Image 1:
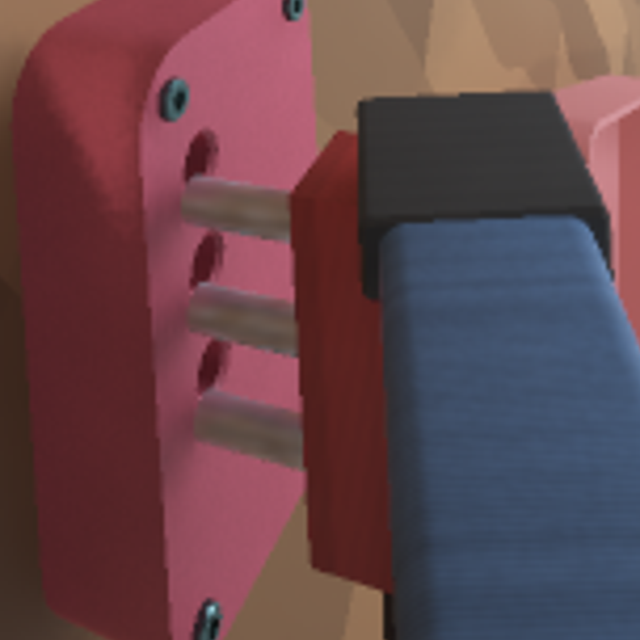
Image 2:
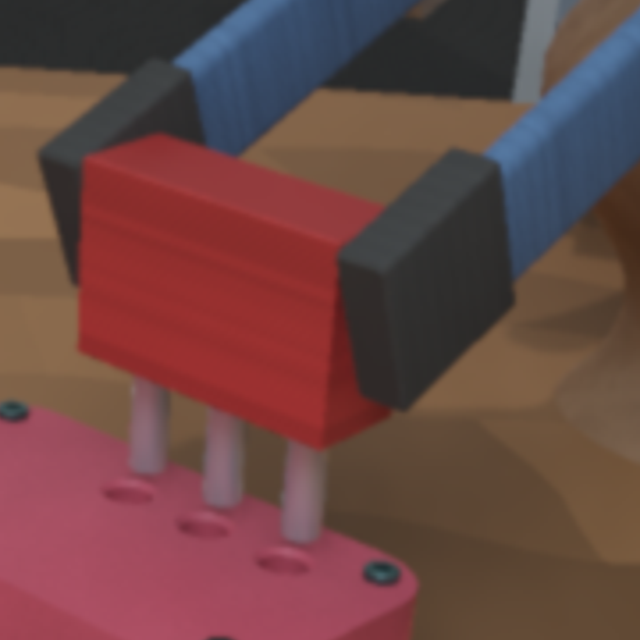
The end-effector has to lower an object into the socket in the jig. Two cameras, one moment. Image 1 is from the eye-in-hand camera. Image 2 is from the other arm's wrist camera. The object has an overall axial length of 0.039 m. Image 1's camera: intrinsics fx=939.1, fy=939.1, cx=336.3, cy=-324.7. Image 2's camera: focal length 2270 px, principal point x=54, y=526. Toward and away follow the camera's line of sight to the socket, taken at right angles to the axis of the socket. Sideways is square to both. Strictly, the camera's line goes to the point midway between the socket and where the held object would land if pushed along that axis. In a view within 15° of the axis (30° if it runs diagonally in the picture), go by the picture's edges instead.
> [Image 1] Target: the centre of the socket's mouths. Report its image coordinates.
x=207, y=264

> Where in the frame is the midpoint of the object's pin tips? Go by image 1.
x=198, y=307

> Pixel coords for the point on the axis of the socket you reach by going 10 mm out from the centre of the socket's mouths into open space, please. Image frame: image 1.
x=284, y=284

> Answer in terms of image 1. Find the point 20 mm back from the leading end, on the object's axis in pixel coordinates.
x=369, y=346

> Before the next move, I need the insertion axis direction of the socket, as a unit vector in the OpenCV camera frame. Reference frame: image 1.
[-0.91, 0.04, 0.42]

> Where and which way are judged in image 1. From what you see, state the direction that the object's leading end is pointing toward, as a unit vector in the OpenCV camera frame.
[-0.93, 0.05, 0.36]

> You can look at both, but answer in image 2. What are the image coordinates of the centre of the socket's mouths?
x=204, y=525

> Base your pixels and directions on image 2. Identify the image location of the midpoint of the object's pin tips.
x=222, y=498

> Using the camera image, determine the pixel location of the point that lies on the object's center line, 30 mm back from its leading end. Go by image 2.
x=238, y=263

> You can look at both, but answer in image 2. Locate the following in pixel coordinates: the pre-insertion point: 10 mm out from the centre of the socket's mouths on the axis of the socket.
x=213, y=447

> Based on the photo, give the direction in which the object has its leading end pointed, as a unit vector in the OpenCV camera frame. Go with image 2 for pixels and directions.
[-0.03, 0.88, 0.47]

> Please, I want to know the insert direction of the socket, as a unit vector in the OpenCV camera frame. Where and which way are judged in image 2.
[-0.07, 0.90, 0.43]

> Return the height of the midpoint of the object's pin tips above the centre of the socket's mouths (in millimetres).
2 mm

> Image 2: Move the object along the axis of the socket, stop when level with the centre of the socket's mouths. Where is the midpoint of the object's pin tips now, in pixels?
x=220, y=510

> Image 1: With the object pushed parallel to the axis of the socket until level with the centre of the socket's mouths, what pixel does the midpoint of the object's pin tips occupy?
x=185, y=304

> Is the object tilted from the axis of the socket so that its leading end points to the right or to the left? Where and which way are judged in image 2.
Right

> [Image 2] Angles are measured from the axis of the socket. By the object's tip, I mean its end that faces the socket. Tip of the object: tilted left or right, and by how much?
Right by 2°

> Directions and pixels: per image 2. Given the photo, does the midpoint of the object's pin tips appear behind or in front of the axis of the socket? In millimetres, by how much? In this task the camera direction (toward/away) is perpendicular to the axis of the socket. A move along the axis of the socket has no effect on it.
Behind, 5 mm

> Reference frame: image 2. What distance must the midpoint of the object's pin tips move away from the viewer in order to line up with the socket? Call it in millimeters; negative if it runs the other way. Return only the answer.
-5

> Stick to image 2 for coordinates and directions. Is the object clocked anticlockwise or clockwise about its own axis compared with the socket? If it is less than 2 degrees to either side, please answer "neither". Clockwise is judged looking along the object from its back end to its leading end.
neither

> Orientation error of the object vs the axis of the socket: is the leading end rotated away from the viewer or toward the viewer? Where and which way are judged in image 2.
Away

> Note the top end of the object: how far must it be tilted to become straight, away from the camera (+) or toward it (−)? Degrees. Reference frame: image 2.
3°

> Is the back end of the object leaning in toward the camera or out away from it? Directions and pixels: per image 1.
away

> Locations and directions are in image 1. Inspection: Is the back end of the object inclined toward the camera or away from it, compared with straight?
The back end is inclined 3° away from the camera.

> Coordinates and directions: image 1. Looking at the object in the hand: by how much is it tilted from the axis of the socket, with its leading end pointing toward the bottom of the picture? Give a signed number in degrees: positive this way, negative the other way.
2

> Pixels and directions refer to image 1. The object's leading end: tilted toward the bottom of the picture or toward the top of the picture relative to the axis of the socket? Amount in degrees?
Down, 2 degrees
